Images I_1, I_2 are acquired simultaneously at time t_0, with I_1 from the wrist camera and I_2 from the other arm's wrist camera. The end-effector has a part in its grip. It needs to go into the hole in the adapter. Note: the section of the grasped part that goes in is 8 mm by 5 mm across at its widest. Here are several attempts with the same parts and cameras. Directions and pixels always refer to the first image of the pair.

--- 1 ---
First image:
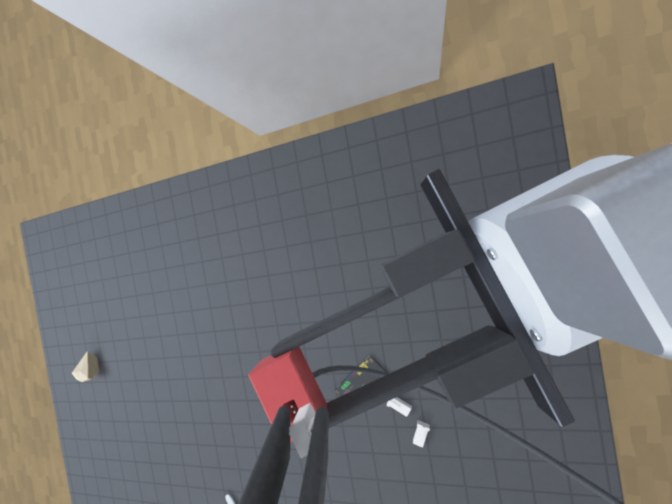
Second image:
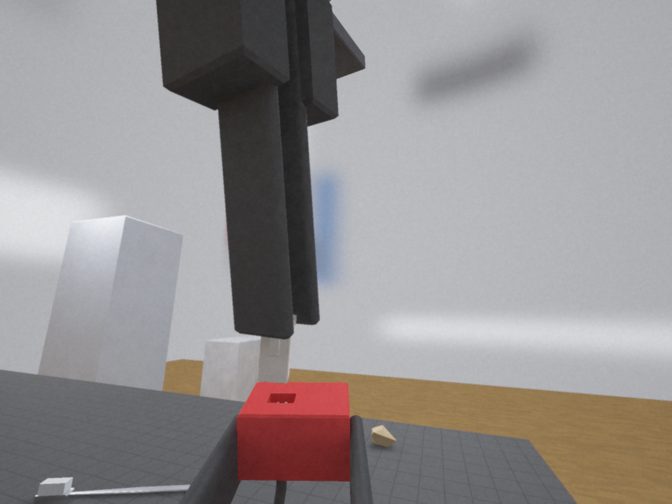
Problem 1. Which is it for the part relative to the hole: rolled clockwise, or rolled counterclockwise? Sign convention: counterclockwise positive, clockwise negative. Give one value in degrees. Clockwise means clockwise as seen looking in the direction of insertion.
2
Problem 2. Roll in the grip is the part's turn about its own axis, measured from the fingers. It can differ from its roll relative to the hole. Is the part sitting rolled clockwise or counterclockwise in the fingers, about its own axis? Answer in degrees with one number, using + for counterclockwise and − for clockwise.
30
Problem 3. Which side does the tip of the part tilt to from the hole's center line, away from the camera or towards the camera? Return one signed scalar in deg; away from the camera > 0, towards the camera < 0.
6
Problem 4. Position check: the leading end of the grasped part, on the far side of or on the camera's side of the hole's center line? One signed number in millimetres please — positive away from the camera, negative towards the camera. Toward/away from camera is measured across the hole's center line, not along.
-6.3
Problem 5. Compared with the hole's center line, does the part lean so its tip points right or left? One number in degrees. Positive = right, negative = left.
2
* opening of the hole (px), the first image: (292, 411)

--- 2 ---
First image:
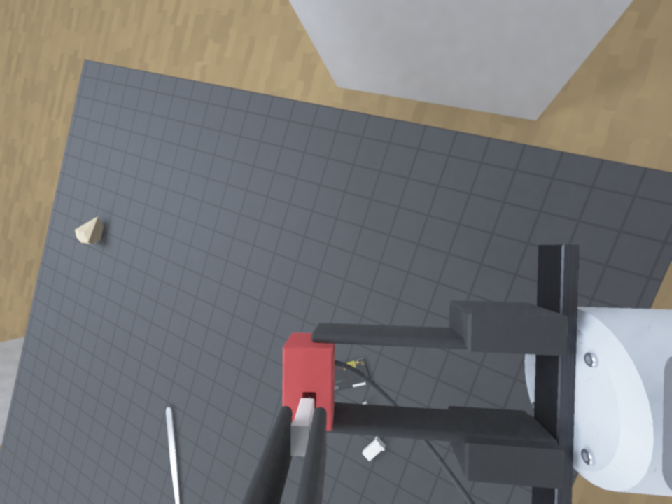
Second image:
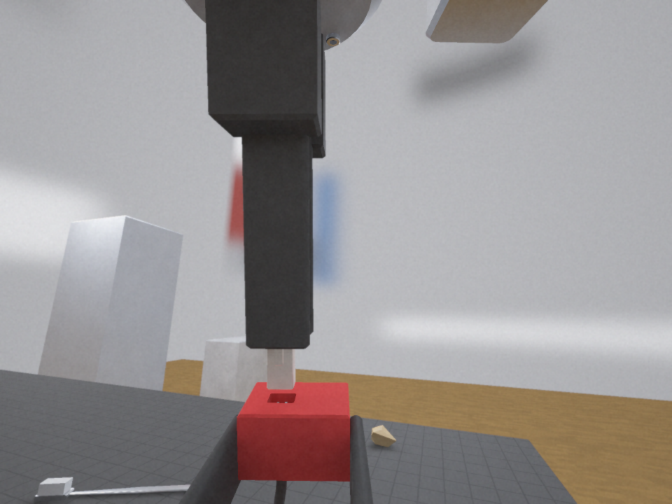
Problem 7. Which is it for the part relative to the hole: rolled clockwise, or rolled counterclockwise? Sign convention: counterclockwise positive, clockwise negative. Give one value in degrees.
0
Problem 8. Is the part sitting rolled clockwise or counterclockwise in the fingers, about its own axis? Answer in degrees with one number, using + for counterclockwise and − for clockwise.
0
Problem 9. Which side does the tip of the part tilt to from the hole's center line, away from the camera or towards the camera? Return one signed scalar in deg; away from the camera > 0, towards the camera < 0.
0
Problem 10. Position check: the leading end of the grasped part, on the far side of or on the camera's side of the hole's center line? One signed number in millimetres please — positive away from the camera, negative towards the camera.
0.1
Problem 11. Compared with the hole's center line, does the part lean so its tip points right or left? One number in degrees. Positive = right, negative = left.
0
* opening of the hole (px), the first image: (309, 402)

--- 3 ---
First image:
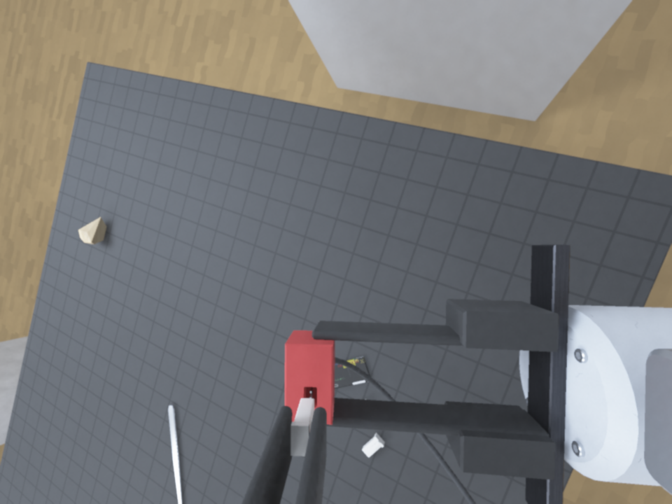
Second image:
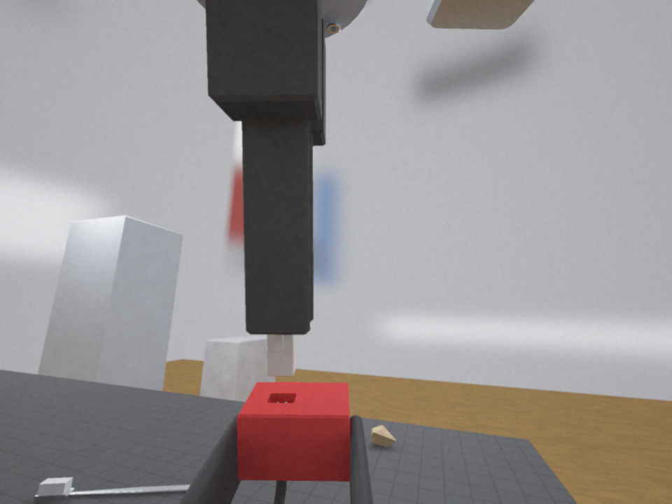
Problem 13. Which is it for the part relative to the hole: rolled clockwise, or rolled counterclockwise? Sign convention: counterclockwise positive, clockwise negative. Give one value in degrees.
0
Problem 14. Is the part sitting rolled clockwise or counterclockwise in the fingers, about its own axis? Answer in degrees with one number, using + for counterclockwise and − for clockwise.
0
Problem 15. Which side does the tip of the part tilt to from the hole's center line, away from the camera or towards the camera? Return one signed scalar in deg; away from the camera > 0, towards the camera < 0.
0
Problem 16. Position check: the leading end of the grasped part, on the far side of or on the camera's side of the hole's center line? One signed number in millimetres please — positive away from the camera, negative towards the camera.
0.0
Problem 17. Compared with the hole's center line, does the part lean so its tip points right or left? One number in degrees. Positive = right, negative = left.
0
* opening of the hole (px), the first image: (310, 397)

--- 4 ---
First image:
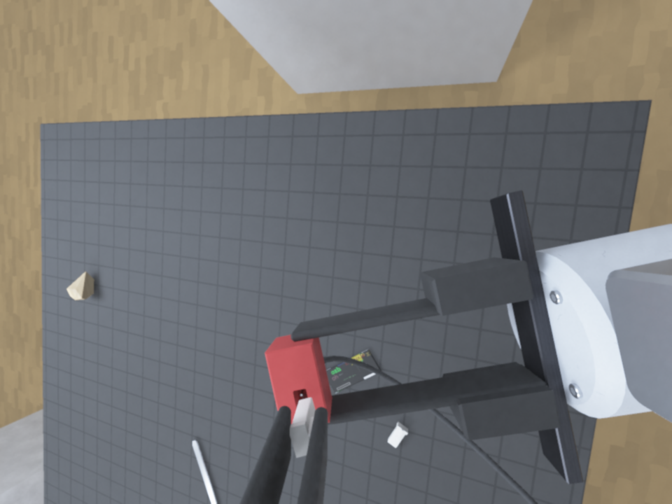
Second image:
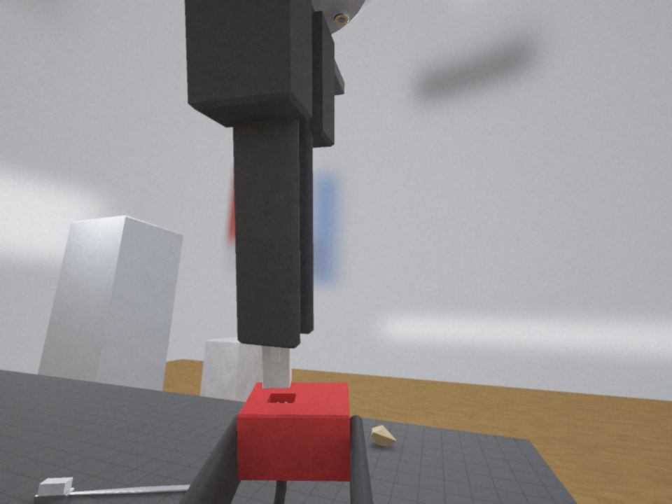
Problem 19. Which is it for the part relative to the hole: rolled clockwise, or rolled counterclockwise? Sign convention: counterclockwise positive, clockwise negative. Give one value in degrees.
4
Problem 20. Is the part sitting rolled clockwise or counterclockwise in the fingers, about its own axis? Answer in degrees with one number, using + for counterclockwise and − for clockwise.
17
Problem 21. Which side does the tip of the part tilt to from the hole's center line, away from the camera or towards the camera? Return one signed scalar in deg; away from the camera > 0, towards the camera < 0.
0
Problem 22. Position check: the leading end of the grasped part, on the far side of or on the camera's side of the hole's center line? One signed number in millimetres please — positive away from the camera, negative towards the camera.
-1.0
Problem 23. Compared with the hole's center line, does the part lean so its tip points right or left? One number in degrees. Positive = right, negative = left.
0
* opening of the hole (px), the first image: (301, 400)
